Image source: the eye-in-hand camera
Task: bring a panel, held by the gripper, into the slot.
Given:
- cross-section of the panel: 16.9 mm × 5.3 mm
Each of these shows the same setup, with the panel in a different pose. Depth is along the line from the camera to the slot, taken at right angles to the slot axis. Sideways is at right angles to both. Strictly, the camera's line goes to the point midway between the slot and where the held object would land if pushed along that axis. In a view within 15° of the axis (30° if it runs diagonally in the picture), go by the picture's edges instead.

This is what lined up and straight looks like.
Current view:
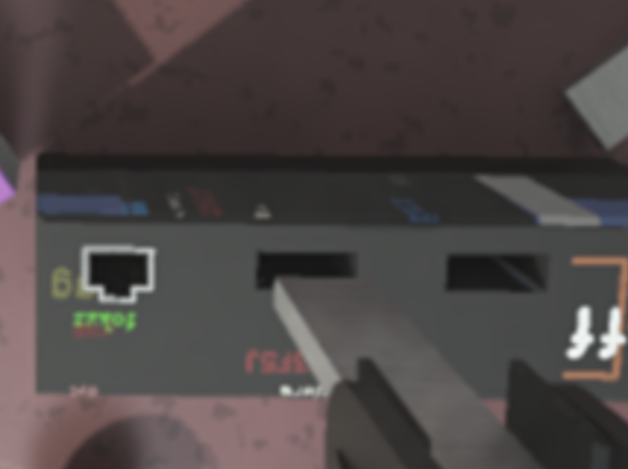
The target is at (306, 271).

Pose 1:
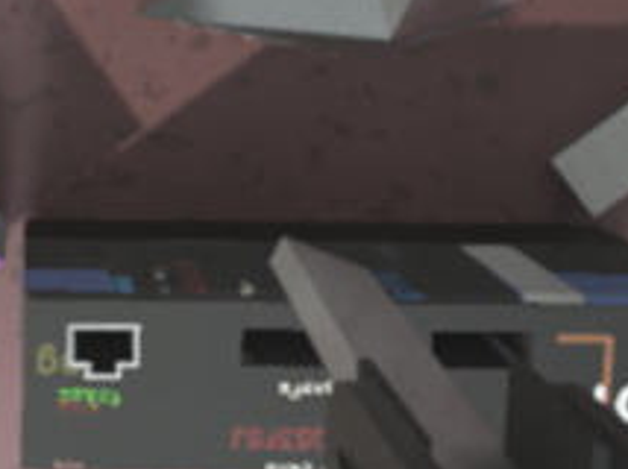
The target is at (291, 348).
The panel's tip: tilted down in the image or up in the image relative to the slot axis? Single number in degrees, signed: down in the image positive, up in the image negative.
-5.2
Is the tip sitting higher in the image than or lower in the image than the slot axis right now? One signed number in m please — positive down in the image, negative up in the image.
-0.0192
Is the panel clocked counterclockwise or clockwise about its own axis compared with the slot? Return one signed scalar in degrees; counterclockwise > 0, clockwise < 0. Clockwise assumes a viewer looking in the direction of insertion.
-22.2
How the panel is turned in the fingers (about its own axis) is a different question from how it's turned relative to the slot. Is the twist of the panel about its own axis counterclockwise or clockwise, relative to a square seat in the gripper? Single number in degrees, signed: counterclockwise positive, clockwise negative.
-22.2
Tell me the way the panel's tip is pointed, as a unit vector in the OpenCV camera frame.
[0.02, -0.24, 0.97]
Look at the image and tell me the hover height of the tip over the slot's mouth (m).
0.0117

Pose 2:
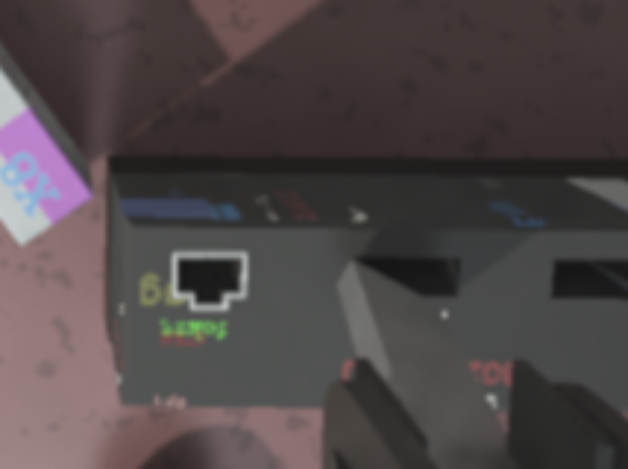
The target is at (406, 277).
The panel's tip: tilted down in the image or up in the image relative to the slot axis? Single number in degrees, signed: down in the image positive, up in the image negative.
-0.2
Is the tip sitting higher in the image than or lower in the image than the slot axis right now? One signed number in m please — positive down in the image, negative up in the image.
0.0017
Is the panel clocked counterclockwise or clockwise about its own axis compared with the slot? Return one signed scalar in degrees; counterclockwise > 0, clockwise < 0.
-26.9
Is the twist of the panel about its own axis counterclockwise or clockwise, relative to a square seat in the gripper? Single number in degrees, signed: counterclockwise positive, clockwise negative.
-26.9
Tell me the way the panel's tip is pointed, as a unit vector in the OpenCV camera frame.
[0.18, -0.16, 0.97]
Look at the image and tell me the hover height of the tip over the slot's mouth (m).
0.0052

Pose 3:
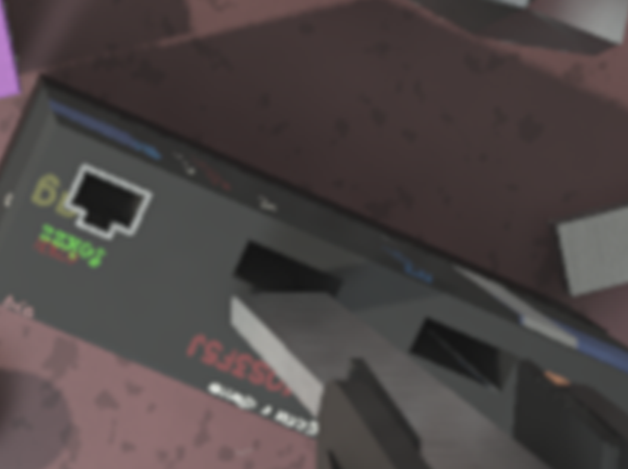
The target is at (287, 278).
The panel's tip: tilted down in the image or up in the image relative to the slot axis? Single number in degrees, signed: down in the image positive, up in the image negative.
1.5
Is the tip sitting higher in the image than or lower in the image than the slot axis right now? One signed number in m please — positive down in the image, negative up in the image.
0.0048
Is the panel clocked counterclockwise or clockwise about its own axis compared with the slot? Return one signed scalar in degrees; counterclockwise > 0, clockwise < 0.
23.8
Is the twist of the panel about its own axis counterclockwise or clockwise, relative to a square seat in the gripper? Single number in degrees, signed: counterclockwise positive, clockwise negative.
0.1
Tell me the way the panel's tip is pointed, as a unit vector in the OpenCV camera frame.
[-0.07, -0.12, 0.99]
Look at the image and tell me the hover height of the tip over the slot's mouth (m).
0.0022

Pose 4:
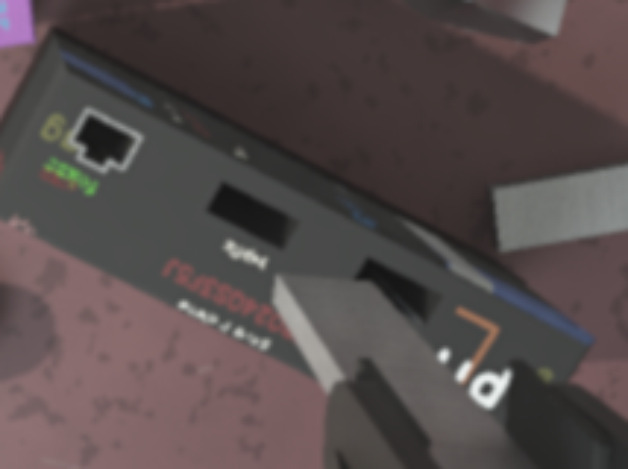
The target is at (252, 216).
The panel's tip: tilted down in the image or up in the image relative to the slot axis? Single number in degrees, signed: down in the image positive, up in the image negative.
1.8
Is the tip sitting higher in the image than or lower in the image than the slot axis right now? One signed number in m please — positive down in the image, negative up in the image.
0.0024
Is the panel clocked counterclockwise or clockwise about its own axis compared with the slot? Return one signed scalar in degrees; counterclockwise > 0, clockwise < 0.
23.1
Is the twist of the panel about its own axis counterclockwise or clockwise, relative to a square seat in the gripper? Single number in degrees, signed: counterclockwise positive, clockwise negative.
-4.7
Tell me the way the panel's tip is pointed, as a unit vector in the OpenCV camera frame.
[0.03, -0.17, 0.99]
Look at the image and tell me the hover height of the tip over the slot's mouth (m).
0.0419

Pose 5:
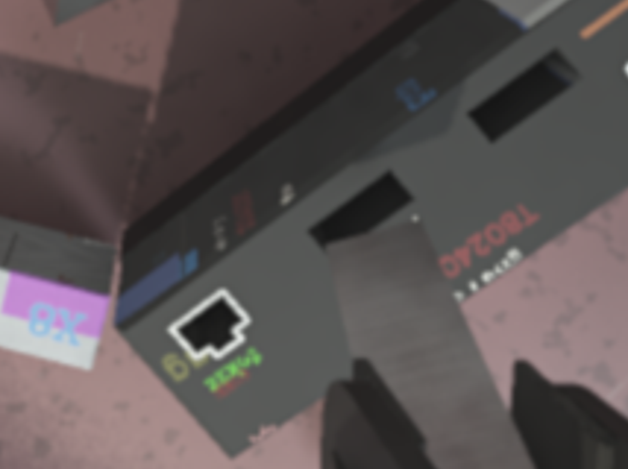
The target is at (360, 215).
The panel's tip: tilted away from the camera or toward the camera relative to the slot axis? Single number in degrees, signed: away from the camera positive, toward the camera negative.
-2.3
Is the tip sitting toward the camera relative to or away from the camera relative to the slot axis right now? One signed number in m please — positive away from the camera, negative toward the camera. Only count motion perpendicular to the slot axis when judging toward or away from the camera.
0.0018
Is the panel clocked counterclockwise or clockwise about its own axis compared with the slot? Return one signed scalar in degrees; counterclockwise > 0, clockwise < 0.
-20.6
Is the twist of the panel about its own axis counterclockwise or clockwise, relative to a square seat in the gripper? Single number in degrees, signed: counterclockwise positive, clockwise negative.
21.1
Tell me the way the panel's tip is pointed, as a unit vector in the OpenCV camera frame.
[0.15, -0.30, 0.94]
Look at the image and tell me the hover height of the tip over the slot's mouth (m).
0.0123

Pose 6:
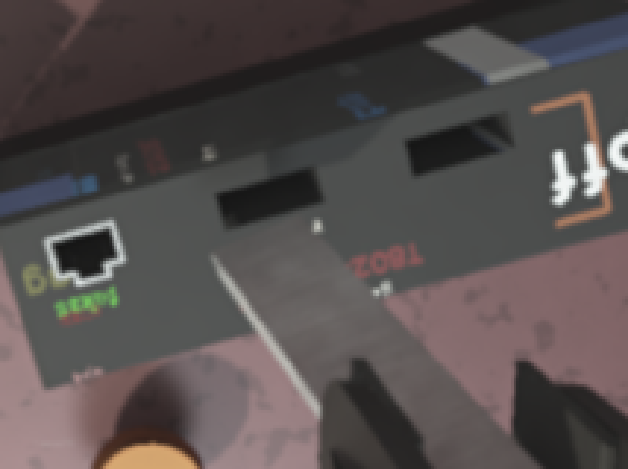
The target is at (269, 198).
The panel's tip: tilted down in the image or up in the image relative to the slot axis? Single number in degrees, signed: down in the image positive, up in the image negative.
-3.8
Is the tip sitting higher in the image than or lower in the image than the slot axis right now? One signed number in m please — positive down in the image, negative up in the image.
0.0051
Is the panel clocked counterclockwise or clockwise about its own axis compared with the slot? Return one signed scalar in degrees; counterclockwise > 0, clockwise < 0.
5.1
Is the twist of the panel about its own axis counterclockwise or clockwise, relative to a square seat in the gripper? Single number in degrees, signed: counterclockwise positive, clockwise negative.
21.7
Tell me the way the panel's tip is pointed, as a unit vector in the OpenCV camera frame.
[-0.12, -0.30, 0.95]
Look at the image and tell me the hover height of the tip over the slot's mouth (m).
0.0119

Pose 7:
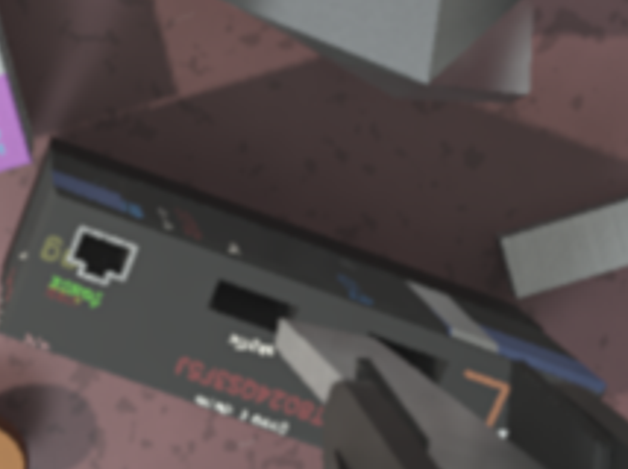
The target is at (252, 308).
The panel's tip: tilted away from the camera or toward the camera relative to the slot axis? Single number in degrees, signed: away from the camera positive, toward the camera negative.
7.2
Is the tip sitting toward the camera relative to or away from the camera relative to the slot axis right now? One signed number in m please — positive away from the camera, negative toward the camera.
-0.0065
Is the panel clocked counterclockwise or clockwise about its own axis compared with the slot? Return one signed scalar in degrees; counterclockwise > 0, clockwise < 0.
8.1
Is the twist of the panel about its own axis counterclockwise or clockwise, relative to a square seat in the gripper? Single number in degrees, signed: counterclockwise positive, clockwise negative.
-11.9
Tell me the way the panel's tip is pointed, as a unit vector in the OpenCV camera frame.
[0.04, -0.03, 1.00]
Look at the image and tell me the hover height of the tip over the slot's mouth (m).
0.0508
